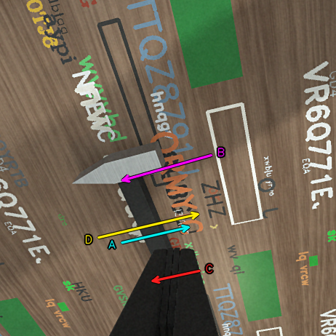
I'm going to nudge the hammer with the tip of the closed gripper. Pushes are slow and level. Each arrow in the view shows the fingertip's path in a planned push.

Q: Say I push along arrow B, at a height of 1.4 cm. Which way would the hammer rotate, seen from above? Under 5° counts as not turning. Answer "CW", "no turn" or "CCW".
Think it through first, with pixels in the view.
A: The push goes from (211, 155) to (122, 180).
In the view, it goes mostly left.
The center of mass is at (130, 174).
The push's line passes through the center of mass.
Pushing left, through the center of mass, slides it with almost no turn.
Answer: no turn
